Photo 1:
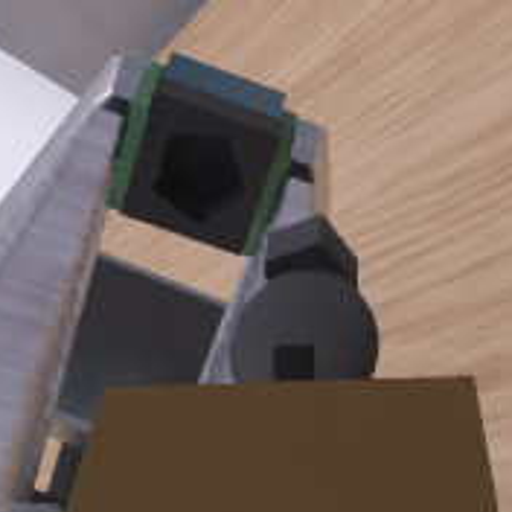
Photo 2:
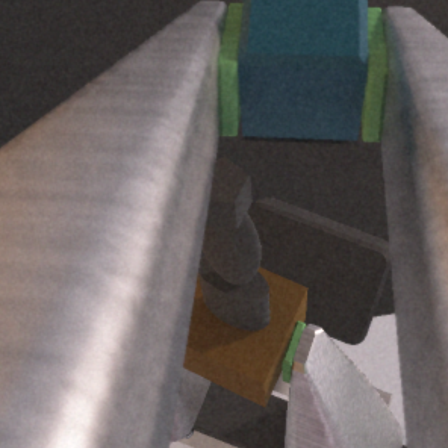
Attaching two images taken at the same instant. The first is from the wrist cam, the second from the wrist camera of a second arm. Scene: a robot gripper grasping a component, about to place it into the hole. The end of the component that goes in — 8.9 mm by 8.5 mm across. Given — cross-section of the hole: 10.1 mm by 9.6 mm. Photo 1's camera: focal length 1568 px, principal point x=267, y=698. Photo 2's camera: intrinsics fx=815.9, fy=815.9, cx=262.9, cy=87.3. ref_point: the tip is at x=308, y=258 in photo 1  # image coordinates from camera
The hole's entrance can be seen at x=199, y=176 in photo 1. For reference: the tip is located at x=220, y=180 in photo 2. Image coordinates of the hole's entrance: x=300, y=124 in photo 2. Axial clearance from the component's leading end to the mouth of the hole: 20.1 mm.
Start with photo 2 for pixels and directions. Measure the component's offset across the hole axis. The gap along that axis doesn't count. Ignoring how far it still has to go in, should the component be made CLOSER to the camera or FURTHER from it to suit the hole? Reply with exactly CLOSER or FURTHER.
CLOSER
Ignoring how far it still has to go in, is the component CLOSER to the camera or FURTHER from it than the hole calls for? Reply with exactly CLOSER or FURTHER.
FURTHER
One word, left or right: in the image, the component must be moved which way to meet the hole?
right
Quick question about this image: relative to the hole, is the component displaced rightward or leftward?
It's displaced leftward.
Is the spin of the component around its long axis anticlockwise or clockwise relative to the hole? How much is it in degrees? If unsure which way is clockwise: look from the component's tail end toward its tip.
Anticlockwise, 22 degrees
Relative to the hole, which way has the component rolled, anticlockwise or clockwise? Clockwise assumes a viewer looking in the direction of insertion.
Anticlockwise
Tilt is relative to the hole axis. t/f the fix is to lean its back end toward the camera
false
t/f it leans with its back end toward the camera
true
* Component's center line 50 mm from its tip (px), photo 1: x=297, y=491
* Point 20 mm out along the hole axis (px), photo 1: x=186, y=227
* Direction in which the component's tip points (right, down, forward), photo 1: [0.04, -0.56, 0.83]
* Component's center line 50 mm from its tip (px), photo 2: x=235, y=299
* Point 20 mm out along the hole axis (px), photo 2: x=297, y=190
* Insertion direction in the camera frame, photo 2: [-0.02, -0.55, -0.84]
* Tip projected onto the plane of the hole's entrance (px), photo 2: x=211, y=113
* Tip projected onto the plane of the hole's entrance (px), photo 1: x=309, y=203
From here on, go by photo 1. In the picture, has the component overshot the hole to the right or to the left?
It has overshot to the right.
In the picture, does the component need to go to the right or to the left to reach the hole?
It needs to go to the left.
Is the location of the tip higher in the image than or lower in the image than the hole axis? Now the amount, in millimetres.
Lower, 2.8 mm
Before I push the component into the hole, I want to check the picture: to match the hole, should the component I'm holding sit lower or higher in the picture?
higher
